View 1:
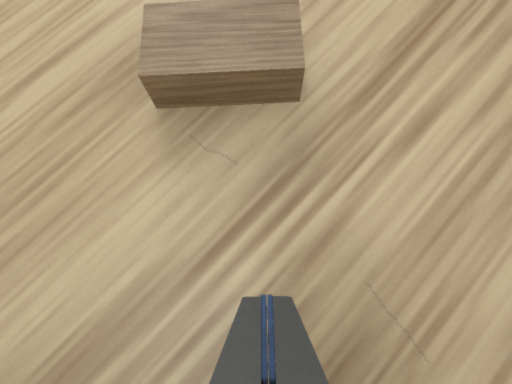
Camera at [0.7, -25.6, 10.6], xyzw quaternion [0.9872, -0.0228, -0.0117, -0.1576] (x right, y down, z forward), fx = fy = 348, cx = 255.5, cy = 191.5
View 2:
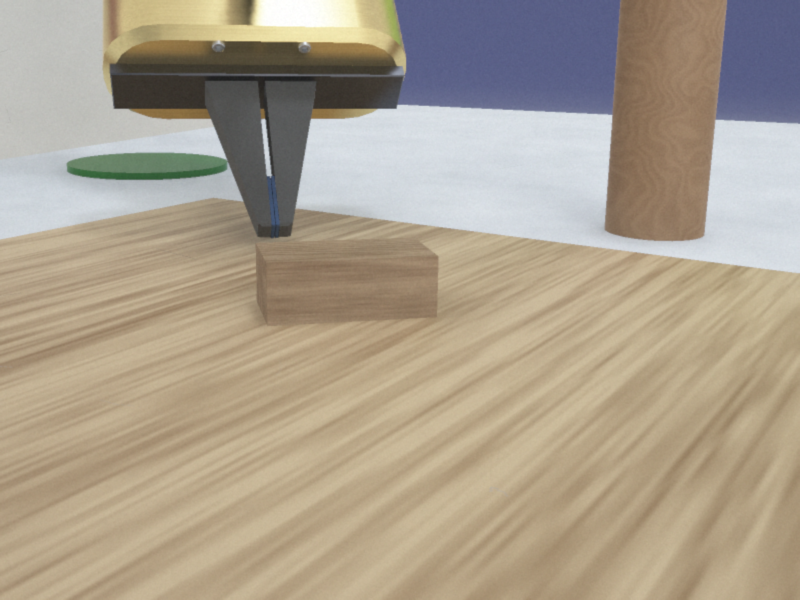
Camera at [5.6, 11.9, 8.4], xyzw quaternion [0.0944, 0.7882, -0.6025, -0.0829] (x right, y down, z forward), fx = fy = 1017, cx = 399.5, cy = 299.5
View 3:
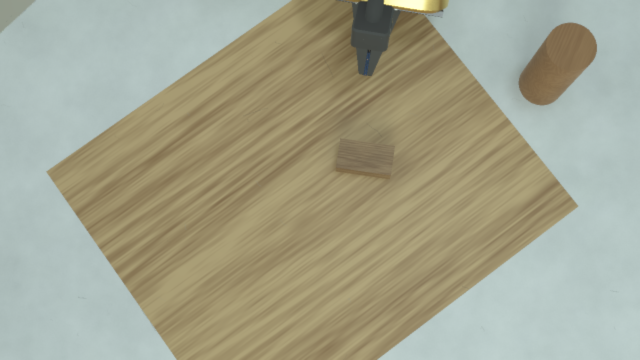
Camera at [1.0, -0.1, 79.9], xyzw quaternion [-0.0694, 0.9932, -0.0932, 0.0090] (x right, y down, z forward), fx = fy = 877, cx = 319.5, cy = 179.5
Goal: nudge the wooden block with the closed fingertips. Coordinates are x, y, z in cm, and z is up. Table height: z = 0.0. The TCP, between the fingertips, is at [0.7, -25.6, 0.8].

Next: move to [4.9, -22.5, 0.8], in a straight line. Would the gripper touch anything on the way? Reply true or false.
false

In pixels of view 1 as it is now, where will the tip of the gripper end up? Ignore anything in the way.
[404, 188]

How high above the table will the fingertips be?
0.8 cm

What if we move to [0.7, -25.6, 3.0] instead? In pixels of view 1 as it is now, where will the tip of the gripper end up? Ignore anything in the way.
[267, 305]
